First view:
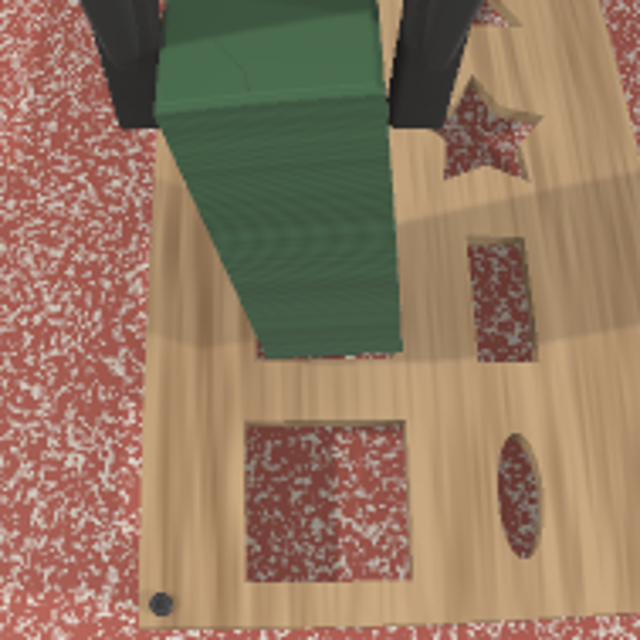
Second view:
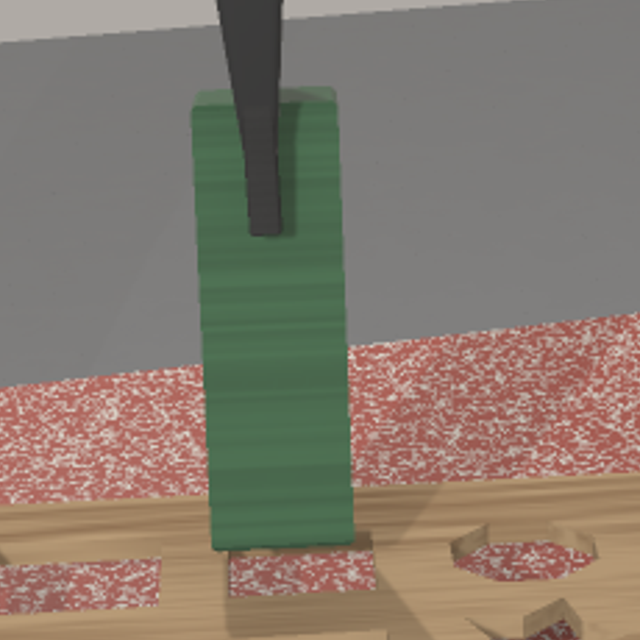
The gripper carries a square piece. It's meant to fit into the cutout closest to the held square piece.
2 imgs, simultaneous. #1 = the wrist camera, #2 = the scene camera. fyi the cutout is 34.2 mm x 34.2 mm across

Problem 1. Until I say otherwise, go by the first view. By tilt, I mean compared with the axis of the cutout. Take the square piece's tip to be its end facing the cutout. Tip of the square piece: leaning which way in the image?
Right
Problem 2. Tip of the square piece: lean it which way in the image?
Left
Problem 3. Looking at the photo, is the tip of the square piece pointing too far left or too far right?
It's pointing too far right.
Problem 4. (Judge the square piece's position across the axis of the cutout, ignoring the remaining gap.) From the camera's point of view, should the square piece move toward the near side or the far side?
Toward the far side.
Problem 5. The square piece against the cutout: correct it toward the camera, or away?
away
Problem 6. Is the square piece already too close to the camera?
Yes
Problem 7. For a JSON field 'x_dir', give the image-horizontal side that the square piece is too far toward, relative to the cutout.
right
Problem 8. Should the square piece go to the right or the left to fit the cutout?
It should go to the left.
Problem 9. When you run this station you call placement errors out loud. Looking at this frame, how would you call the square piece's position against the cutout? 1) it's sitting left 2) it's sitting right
2
